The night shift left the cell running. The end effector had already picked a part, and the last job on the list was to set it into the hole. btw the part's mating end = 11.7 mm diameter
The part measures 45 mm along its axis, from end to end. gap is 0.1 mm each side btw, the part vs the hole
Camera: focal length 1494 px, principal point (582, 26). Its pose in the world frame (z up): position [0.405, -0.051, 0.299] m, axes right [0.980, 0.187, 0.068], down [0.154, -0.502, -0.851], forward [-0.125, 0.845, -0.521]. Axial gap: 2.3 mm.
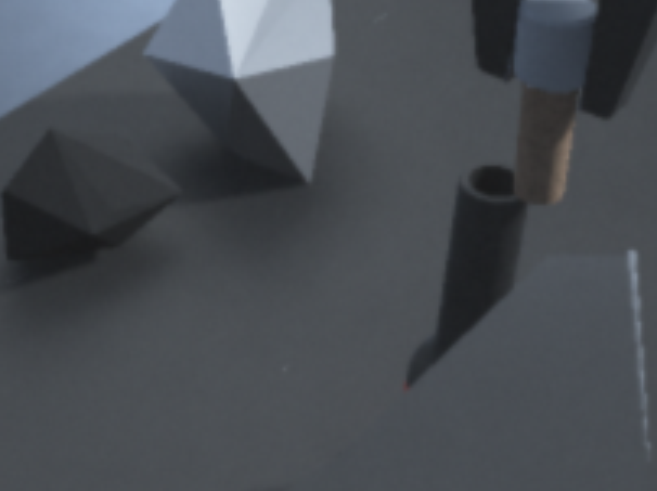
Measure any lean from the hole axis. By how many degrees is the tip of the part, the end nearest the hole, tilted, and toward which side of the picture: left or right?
3° to the right
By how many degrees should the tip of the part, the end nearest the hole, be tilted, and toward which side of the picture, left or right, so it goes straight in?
3° to the left
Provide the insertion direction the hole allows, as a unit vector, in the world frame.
[-0.08, -0.06, -0.99]
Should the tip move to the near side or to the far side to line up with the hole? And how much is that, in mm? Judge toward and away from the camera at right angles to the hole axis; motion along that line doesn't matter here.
4.1 mm to the far side
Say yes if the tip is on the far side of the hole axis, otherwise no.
No
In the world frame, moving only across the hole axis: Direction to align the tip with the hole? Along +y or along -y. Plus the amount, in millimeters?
2.9 mm +y
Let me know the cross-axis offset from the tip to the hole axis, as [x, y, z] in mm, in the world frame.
[-10.0, 2.9, 0.7]
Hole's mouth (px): (495, 181)
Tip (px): (538, 190)
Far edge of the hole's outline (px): (498, 166)
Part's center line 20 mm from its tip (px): (547, 111)
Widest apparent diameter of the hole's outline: 54 px
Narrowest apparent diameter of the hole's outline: 31 px
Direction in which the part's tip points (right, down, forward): [-0.11, 0.88, 0.46]
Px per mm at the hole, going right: 4.6
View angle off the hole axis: 55°
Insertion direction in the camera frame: [-0.16, 0.86, 0.48]
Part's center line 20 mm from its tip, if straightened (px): (552, 113)
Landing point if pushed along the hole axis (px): (536, 199)
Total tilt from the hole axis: 3°
